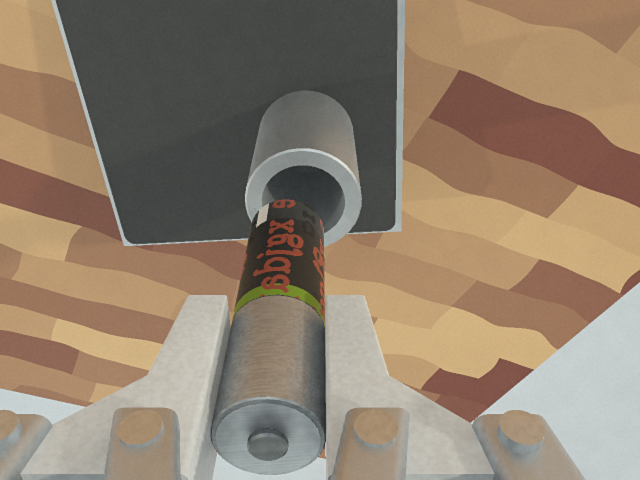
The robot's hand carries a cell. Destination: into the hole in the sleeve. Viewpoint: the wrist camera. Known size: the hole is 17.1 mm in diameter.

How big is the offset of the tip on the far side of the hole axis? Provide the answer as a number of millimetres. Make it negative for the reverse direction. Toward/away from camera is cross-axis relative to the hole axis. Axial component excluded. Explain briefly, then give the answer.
Tip at (287,231), hole at (303,203)
Gap along the axis ≈ 8.1 mm
Pushed straight in, it lands at (289,209)
Its miss has a component of 7.9 px farther from the camera
Scale that way ≈ 4.2 px/mm
Offset = 7.9 / 4.2 = 1.9 mm
Answer: +1.9

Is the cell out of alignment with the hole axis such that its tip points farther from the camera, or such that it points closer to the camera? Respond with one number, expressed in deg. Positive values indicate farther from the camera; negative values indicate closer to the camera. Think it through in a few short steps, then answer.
If it were straight, the cell would be seen about 32° from end-on
It's seen about 31° from end-on
Its rear end leans 32 - 31 = 1° closer to the camera, so its tip points farther from the camera
Answer: +1

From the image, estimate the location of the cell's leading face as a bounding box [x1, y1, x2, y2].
[250, 198, 323, 261]

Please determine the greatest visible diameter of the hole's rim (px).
83

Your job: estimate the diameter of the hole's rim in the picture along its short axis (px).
72

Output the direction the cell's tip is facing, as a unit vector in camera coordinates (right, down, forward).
[0.00, -0.53, 0.85]
